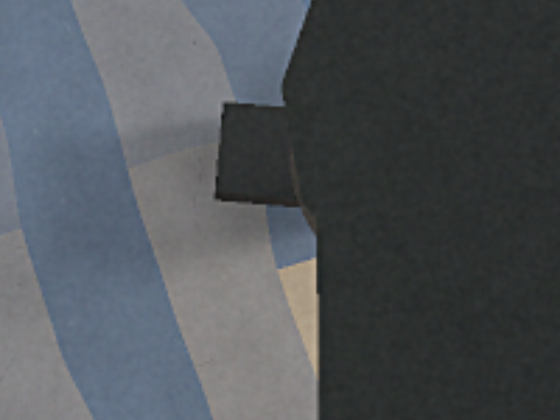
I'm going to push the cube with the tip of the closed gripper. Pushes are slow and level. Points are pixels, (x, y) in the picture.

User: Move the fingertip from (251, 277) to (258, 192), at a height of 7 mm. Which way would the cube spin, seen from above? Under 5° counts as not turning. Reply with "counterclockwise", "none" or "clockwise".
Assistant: none
